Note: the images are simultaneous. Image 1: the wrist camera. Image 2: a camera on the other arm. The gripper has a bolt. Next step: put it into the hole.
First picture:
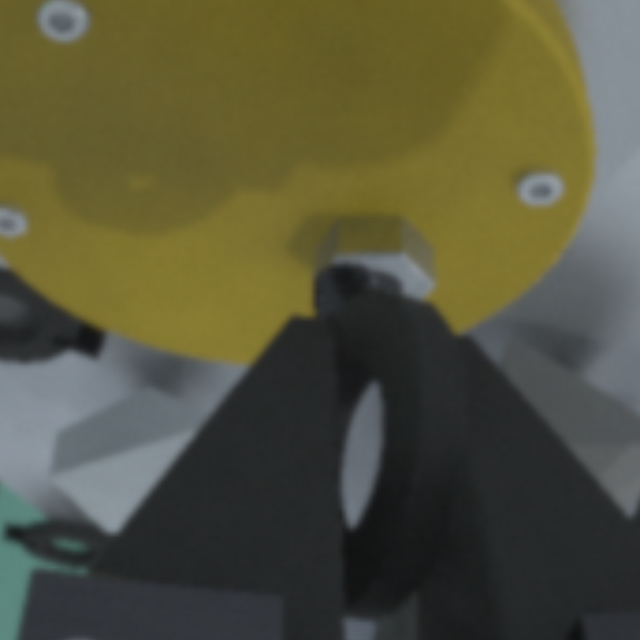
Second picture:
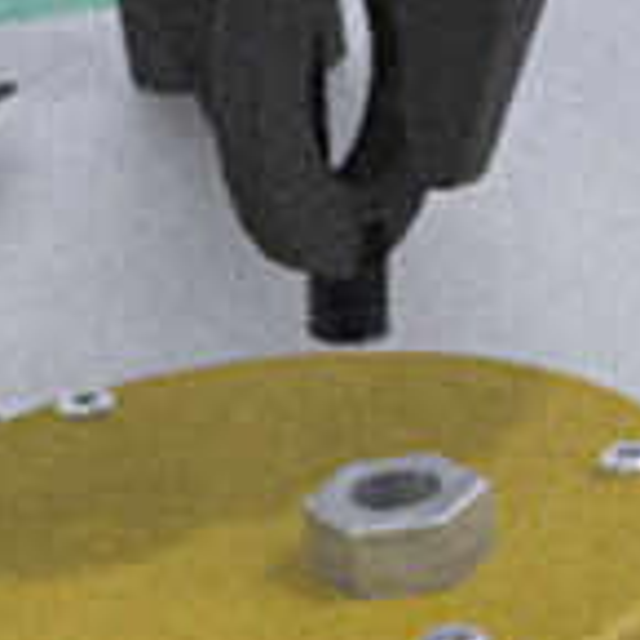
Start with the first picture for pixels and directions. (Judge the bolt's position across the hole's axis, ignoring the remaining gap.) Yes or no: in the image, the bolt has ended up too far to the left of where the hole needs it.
Yes

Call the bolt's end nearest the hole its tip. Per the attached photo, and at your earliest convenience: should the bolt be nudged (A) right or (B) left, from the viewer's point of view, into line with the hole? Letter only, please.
A

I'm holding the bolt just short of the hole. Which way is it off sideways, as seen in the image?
Left.

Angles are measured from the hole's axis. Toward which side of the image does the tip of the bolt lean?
Left

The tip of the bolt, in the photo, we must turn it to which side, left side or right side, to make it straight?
right

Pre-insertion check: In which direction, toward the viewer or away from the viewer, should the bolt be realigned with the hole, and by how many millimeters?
Away from the viewer, 14 mm

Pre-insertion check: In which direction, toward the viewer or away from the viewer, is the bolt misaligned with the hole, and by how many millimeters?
Toward the viewer, 14 mm

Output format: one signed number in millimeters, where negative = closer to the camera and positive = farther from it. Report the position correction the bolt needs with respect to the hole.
14

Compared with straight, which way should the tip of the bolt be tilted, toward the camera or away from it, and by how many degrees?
Toward the camera, 2.3°
